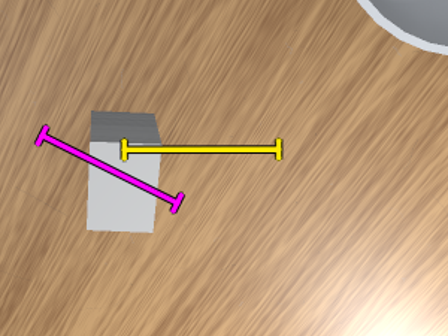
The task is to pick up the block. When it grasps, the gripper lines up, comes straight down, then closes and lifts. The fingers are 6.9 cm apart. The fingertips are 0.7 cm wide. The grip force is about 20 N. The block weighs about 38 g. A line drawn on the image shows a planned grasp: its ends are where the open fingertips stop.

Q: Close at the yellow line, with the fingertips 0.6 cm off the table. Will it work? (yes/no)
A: no
